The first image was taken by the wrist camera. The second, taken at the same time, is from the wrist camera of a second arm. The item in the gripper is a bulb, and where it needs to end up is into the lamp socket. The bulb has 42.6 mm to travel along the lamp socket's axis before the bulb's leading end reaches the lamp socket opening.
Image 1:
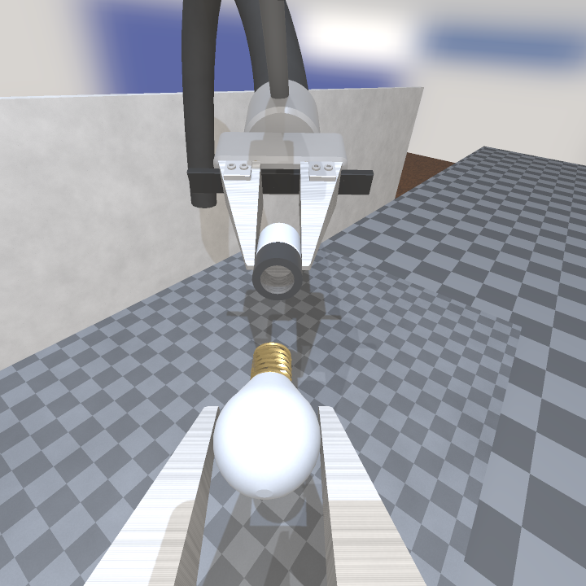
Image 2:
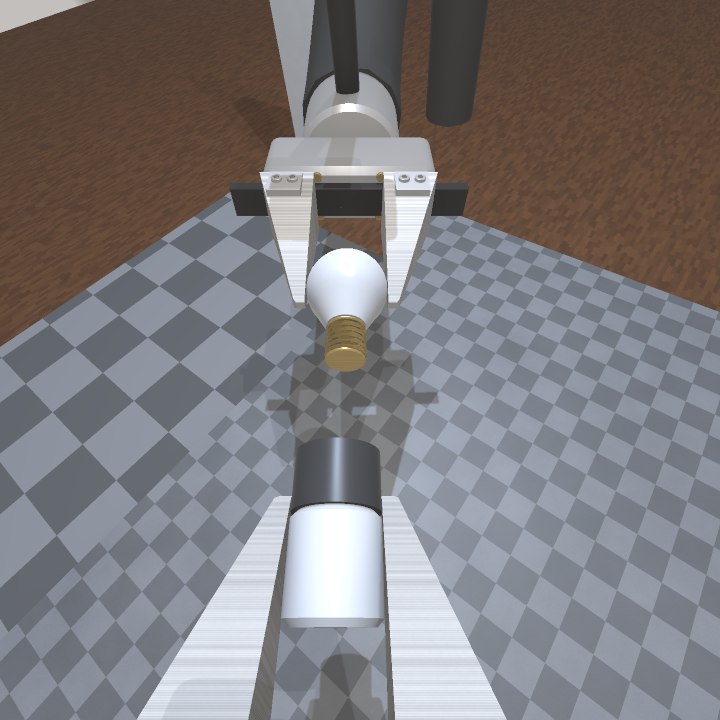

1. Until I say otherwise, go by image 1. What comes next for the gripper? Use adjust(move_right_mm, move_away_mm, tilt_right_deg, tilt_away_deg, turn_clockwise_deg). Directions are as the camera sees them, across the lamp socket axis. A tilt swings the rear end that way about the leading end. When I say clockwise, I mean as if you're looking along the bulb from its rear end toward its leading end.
adjust(0.3, -11.5, 0, 0, 0)
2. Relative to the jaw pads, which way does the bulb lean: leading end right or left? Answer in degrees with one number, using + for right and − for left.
0.0
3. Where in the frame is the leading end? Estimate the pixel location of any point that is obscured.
(272, 355)
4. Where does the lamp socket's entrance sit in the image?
(277, 280)
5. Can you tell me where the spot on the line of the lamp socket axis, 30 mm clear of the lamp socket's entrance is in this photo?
(275, 316)
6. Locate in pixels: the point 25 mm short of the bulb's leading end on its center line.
(269, 403)
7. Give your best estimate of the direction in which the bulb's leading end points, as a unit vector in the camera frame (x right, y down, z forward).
[-0.01, -0.58, 0.82]
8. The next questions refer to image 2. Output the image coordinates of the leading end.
(345, 361)
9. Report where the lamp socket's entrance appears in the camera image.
(338, 454)
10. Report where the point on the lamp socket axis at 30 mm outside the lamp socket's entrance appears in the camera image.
(340, 373)
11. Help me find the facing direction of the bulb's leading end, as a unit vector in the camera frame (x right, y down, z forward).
[0.00, 0.83, -0.56]
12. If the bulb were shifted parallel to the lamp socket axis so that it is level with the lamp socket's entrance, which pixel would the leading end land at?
(342, 466)
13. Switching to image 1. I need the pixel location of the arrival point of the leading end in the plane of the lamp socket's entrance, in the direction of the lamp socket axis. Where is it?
(275, 297)
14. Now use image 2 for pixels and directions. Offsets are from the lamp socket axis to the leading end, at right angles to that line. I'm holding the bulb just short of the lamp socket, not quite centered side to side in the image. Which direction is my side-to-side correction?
Leftward.
